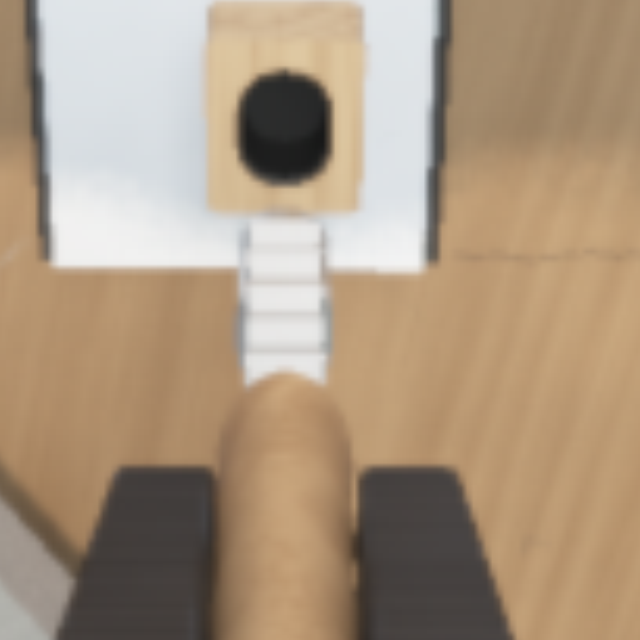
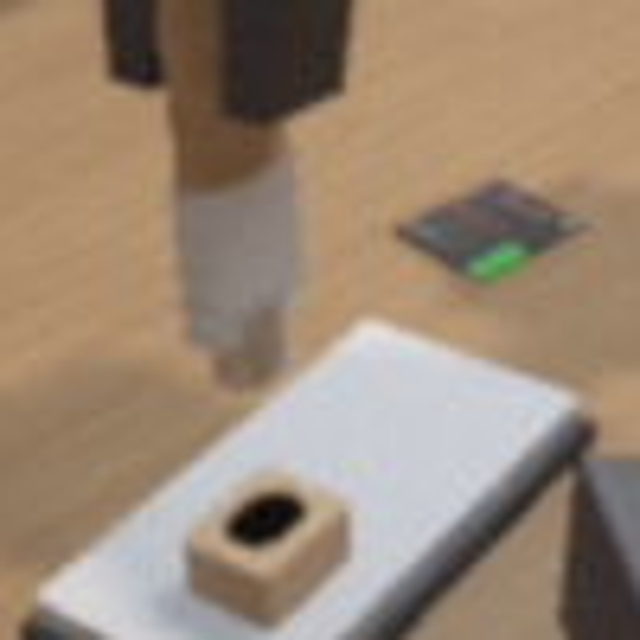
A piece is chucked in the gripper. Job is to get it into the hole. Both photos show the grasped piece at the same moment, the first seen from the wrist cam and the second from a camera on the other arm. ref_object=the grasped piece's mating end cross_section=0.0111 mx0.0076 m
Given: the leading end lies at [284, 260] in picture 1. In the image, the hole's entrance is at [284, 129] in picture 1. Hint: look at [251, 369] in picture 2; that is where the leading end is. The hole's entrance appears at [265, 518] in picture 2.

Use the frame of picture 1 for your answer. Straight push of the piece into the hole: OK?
Yes. It's lined up and straight, so guide it straight in.

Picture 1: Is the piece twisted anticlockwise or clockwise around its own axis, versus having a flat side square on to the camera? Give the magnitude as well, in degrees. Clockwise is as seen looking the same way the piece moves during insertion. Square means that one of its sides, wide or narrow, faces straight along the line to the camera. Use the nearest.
0 degrees
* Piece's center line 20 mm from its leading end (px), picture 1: [284, 393]
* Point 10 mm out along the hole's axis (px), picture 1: [284, 179]
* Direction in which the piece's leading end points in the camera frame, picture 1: [-0.02, -0.53, 0.85]
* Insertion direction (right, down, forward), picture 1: [-0.02, -0.52, 0.85]
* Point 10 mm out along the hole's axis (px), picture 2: [260, 459]
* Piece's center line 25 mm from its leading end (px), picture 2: [235, 197]
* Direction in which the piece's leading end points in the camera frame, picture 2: [0.09, 0.83, 0.55]
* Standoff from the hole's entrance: 24.2 mm
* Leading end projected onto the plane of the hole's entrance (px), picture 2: [265, 519]
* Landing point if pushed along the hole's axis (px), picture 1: [284, 130]

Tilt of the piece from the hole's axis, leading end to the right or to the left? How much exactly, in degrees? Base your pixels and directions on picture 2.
0 degrees
